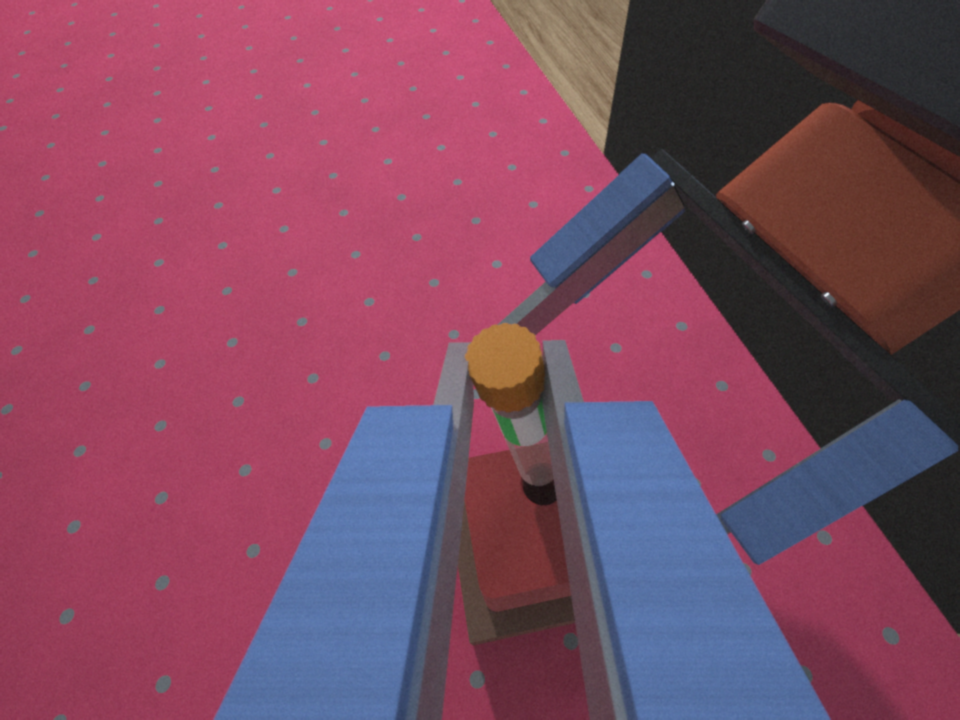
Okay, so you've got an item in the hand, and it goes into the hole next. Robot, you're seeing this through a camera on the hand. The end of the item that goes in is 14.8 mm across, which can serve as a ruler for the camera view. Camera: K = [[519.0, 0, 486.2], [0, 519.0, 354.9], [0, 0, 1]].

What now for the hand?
Tilt the item's upper end 9 degrees right, pivoting on its leading end. Move the item 2.3 mm right and 3.3 mm closer to the camera. Then slide it straight in.
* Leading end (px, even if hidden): (538, 466)
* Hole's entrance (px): (542, 484)
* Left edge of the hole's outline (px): (522, 481)
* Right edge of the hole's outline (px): (563, 487)
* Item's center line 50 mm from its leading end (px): (519, 407)
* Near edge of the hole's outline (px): (540, 504)
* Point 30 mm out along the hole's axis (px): (546, 456)
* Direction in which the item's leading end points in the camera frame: [0.19, 0.52, 0.83]
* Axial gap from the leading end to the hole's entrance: 9.7 mm
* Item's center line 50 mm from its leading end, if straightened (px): (545, 406)
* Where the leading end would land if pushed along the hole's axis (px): (537, 475)
